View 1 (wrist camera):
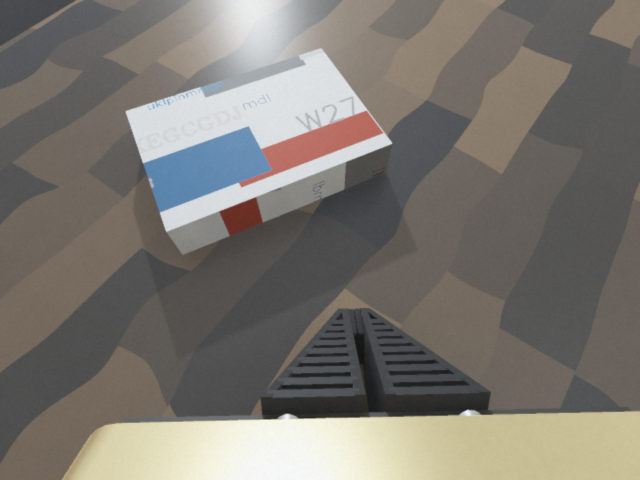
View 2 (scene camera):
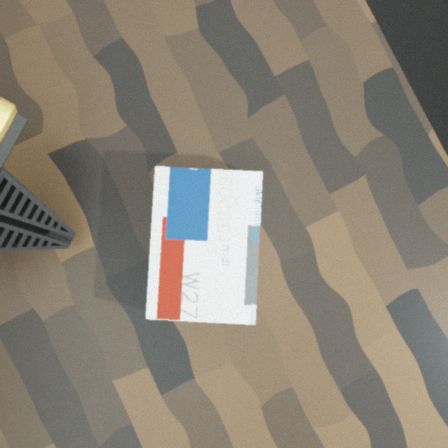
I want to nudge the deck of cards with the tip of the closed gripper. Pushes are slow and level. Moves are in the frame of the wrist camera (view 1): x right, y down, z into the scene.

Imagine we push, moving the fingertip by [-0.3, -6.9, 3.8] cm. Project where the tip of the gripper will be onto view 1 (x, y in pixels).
[337, 140]

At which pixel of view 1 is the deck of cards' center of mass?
[258, 142]

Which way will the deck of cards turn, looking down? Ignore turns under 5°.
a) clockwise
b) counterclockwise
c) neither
b

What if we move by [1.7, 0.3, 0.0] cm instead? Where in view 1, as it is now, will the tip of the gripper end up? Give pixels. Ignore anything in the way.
[406, 330]

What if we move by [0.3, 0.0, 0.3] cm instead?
[360, 319]

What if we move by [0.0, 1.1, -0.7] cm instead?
[355, 363]
